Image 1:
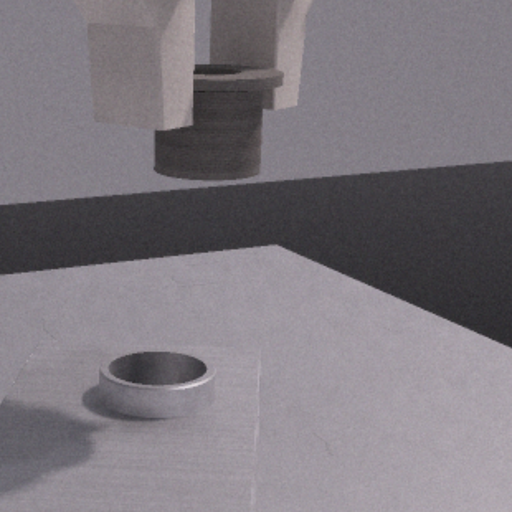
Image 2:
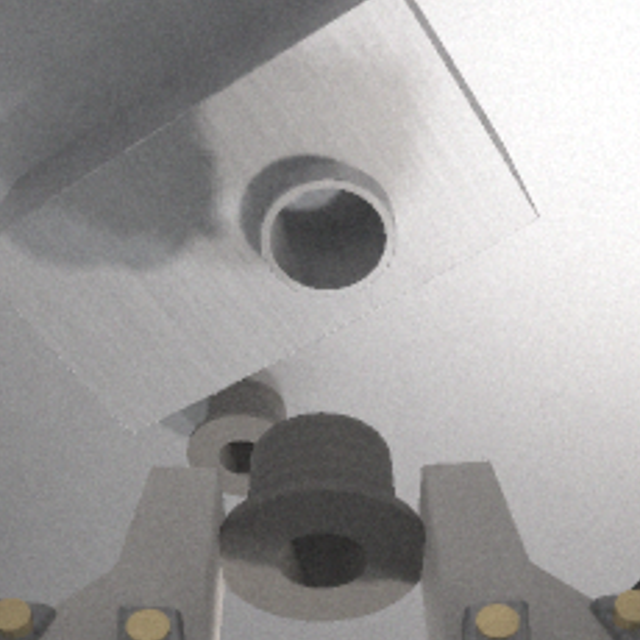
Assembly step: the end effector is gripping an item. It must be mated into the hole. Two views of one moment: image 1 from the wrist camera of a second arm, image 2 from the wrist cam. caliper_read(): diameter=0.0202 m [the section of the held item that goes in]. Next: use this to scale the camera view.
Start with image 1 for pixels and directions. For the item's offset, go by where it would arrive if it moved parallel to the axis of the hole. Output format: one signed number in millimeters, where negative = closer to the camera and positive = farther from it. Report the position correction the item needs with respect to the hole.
9
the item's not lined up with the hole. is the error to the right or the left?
to the right
